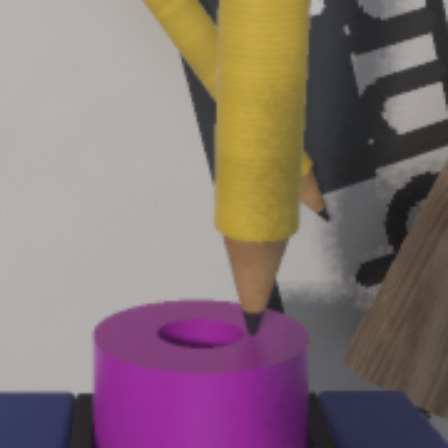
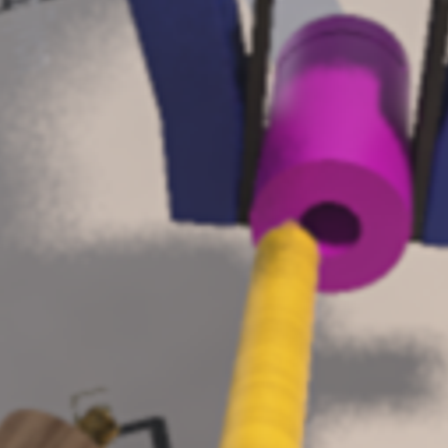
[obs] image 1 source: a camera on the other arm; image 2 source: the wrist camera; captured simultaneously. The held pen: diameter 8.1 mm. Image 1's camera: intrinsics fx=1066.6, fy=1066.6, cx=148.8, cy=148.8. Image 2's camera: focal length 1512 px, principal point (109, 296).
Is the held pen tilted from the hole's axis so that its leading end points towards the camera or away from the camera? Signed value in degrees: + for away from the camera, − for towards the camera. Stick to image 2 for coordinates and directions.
+9.8

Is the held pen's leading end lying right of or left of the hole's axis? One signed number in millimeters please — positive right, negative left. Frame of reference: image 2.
-5.1

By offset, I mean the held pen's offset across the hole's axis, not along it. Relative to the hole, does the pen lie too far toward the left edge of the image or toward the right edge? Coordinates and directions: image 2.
It lies too far toward the left edge.

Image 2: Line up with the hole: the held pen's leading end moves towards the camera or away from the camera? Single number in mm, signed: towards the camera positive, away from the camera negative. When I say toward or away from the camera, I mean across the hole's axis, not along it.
-0.8
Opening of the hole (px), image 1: (200, 333)
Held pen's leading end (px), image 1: (252, 333)
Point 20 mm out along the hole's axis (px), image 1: (201, 134)
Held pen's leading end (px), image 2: (291, 221)
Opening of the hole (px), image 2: (329, 228)
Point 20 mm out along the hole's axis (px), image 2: (322, 315)
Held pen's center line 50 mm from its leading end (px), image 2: (266, 402)
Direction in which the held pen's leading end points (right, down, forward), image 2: [0.16, -0.43, 0.89]
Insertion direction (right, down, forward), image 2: [0.16, -0.57, 0.80]
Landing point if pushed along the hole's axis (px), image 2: (291, 220)
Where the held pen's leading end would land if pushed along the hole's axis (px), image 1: (252, 335)

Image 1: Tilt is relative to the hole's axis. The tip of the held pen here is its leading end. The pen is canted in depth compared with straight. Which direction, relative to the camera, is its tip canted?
Away from the camera

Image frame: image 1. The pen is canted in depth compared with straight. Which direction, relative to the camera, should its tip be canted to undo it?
Toward the camera

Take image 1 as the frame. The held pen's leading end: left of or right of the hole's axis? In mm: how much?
Right, 5.1 mm

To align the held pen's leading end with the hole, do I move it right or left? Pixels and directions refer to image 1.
Left
